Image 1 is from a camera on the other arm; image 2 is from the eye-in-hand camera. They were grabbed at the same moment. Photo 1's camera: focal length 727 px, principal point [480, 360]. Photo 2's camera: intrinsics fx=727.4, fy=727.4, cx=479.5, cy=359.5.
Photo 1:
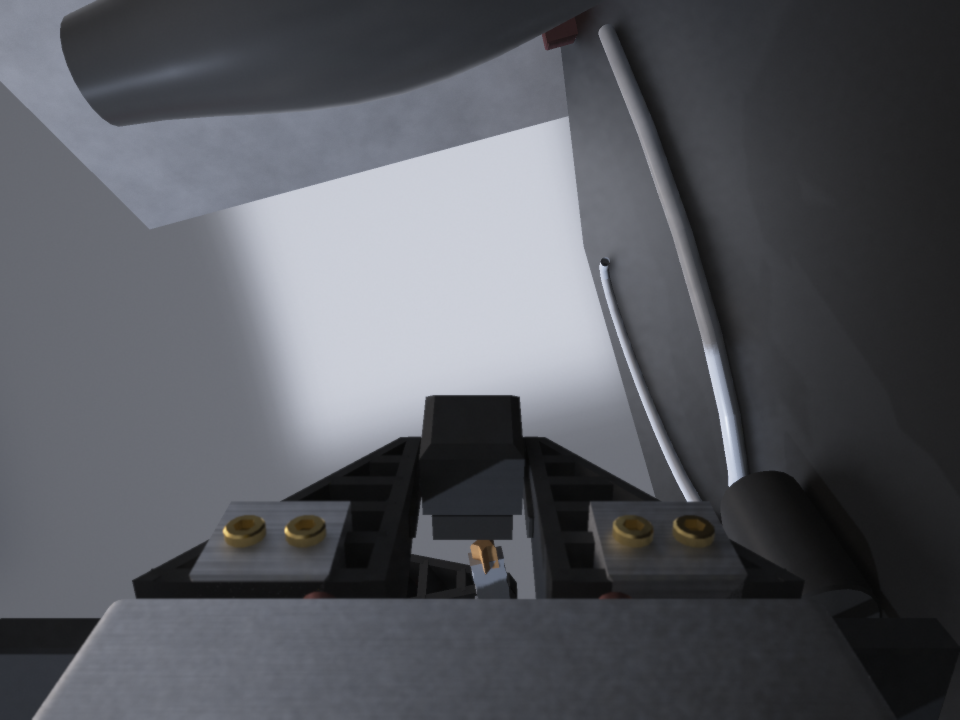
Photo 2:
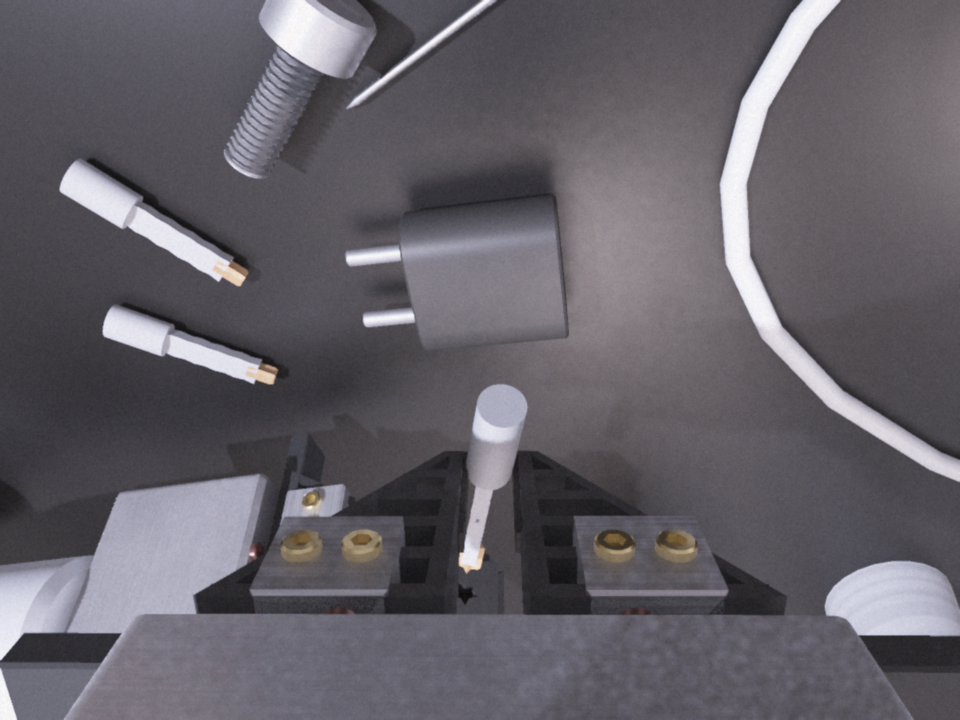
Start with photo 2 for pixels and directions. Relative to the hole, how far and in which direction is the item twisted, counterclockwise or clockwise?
It's twisted 9.8° clockwise.
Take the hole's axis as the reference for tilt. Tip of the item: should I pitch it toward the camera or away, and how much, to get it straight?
Away, 5.7°
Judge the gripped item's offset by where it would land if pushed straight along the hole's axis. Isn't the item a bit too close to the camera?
No
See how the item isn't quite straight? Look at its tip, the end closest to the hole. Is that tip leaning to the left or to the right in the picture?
Left
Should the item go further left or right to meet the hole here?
left
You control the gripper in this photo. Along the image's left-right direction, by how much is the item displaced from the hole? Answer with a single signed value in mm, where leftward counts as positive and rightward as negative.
-1.2 mm
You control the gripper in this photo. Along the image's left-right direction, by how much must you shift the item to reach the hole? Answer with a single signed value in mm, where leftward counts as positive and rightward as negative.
+1.2 mm
